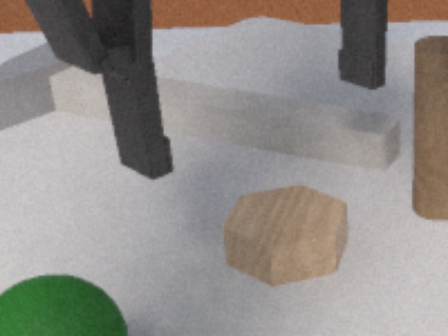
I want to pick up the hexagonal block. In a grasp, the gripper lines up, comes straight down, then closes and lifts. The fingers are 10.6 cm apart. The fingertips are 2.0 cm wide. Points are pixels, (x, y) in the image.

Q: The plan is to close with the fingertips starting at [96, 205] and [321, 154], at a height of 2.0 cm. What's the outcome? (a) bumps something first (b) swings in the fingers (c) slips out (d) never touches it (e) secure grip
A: d
